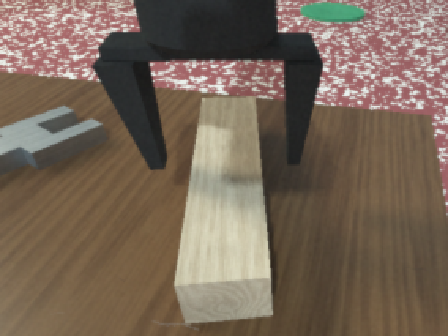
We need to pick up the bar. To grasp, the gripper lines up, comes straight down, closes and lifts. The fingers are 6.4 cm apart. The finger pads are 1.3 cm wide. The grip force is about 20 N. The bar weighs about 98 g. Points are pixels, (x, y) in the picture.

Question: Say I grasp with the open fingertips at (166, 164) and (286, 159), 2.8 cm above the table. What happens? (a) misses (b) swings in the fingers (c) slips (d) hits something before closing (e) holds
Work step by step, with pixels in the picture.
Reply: Way in: clear.
Between the pads: nothing. They close 0.3 cm short of it.
Answer: a
